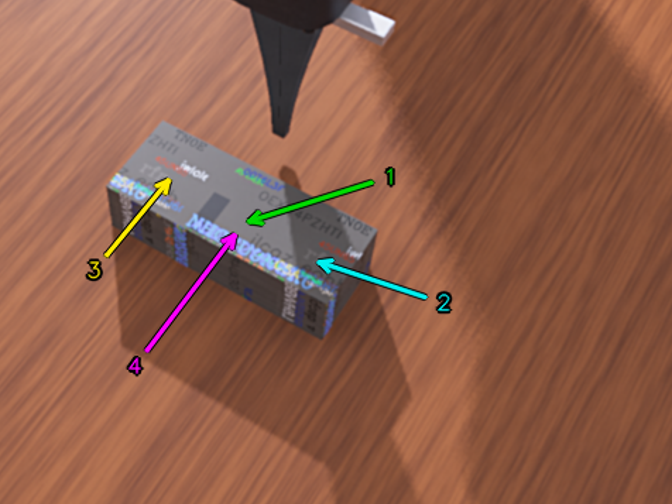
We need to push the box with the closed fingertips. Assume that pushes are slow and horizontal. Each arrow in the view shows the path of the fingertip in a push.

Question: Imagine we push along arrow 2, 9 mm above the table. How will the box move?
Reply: It slides along with almost no turn.

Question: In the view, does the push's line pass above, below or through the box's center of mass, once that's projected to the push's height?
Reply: Through it

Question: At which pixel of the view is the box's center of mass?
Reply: (240, 227)

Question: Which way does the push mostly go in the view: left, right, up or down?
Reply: left
